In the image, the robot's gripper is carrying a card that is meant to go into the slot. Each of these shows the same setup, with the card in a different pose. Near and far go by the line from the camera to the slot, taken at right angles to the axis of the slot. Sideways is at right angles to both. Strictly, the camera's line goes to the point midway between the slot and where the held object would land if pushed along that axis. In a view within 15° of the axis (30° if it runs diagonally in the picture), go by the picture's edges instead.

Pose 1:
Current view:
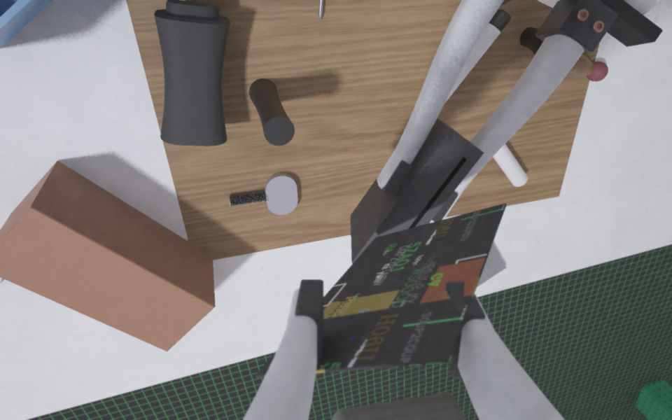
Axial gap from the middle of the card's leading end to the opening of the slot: 13.4 mm

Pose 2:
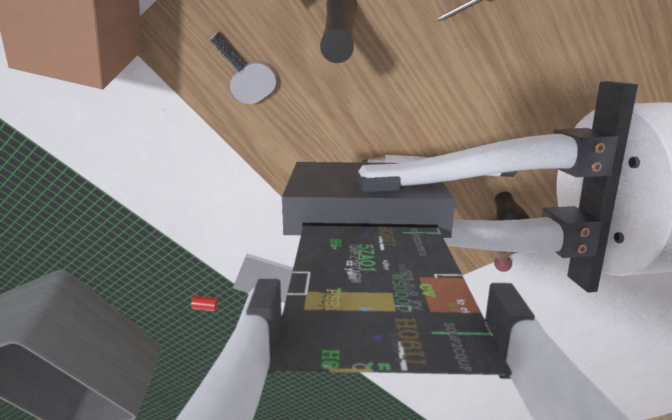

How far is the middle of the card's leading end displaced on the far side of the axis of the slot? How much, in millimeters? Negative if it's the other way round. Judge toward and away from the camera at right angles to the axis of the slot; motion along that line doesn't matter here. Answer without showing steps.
0.0
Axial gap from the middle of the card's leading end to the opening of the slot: 2.1 mm

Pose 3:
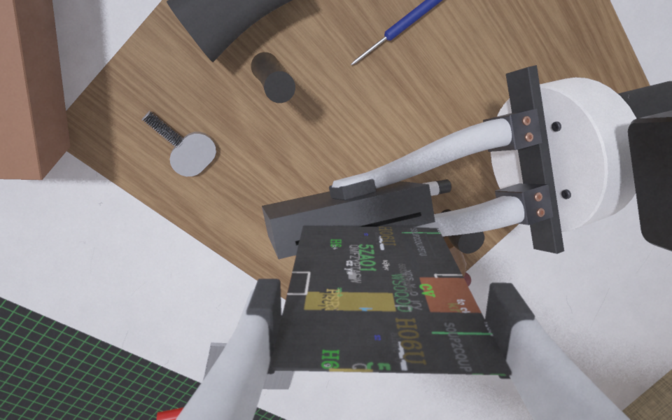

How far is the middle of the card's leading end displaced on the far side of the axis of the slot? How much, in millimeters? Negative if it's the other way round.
1.4
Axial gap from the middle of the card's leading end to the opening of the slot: 7.3 mm

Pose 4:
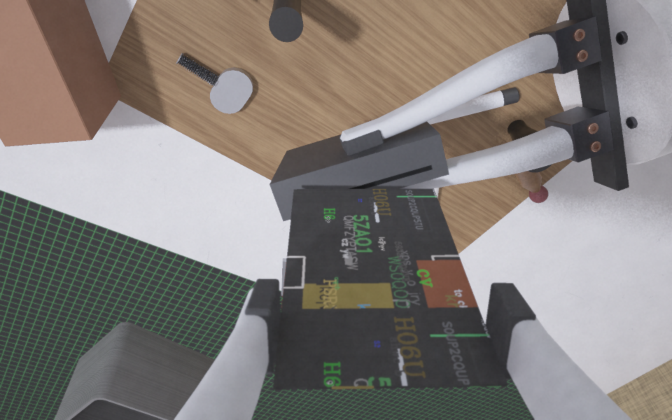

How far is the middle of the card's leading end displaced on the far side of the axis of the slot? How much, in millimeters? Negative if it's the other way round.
-0.3
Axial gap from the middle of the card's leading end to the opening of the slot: 4.6 mm

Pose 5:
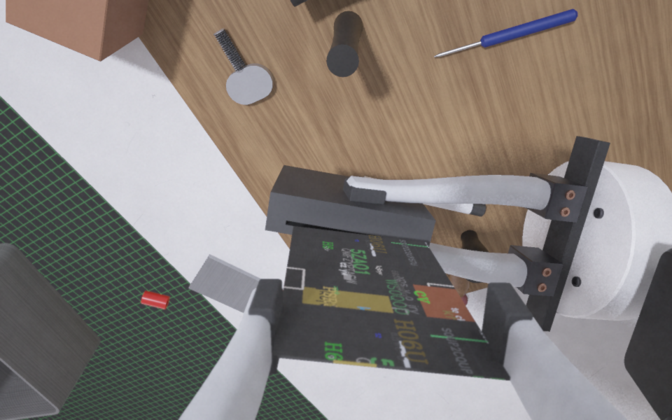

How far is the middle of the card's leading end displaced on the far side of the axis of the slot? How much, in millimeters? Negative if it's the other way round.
-0.8
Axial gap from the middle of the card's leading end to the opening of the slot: 5.6 mm

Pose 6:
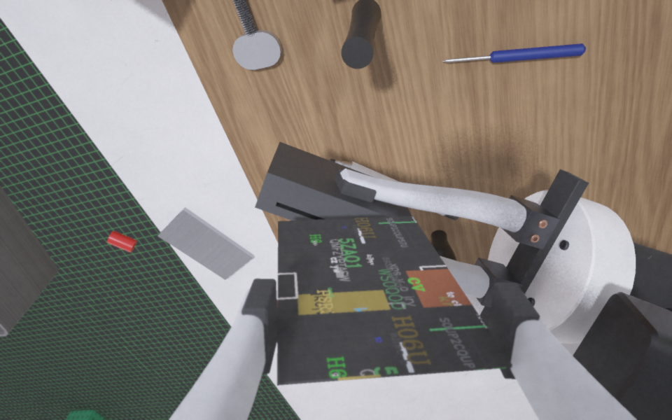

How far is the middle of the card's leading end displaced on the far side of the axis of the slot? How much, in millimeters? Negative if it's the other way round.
-8.1
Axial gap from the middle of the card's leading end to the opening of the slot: 14.0 mm

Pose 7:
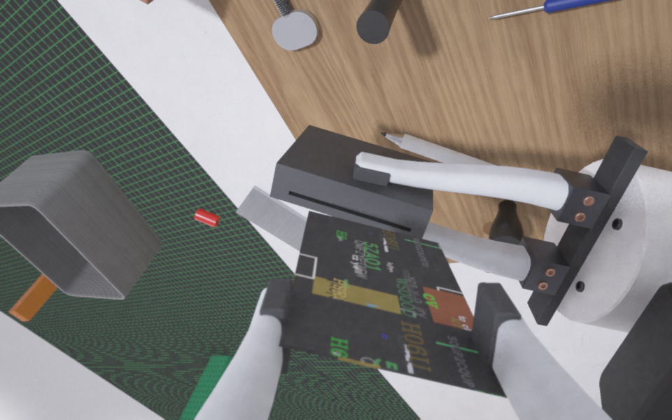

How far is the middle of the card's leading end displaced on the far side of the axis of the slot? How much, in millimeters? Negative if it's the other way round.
-3.1
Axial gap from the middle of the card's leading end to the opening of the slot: 13.2 mm
